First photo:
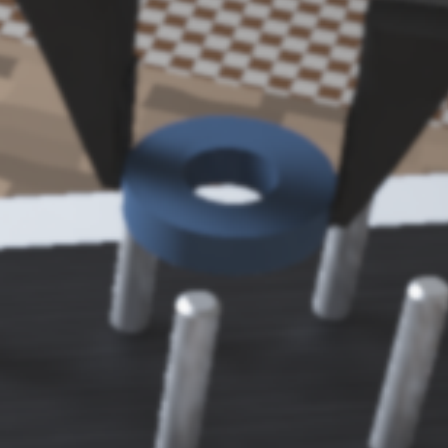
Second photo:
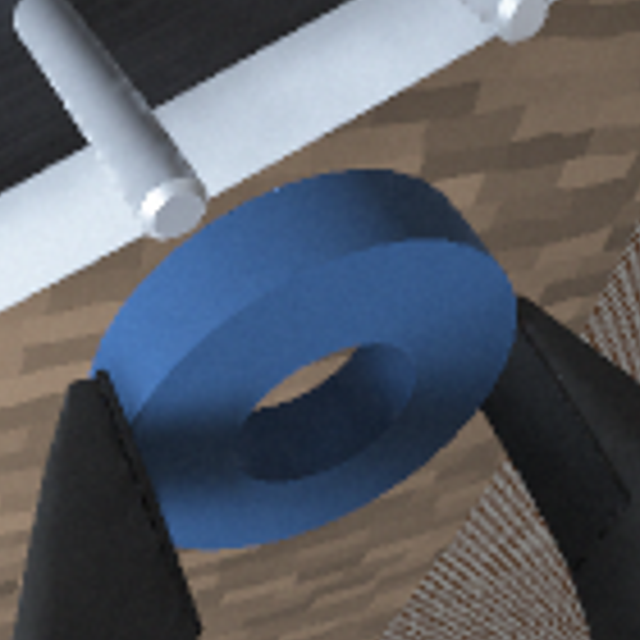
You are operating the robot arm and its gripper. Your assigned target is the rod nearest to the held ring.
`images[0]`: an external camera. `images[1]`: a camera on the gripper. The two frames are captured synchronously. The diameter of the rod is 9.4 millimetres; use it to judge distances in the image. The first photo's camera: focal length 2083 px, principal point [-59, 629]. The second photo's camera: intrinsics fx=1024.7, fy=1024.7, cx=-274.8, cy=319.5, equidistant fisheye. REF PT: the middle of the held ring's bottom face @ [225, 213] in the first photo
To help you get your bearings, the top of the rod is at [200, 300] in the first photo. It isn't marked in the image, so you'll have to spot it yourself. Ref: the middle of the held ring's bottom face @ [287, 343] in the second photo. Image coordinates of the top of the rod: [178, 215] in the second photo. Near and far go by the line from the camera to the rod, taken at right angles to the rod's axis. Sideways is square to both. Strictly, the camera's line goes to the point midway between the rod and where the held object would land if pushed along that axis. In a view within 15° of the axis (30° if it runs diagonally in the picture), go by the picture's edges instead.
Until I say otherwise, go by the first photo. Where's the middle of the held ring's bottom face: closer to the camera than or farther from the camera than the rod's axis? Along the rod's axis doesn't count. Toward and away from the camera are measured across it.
Farther

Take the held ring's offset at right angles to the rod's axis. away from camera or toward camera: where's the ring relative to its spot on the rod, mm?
away from camera, 1.4 mm
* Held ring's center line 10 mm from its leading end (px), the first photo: [230, 174]
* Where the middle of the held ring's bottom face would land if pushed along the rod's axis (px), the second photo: [197, 201]
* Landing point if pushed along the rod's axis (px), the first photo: [211, 298]
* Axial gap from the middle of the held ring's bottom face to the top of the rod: 23.5 mm
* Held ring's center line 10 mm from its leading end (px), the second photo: [327, 417]
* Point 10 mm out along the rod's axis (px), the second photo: [213, 271]
